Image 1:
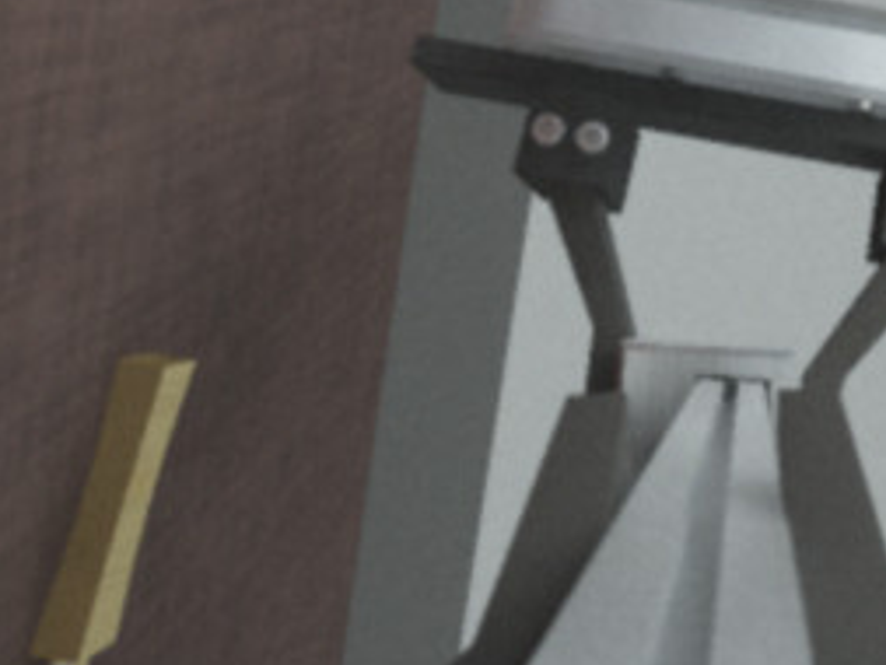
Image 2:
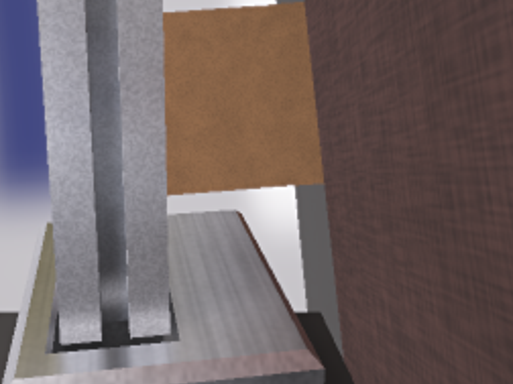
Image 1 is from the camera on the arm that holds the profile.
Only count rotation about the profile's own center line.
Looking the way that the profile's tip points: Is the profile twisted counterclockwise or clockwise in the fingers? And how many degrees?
Clockwise, 4 deg
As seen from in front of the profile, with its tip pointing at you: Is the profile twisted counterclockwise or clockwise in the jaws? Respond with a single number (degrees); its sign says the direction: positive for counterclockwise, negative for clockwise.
4
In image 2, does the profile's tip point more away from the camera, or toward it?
Away
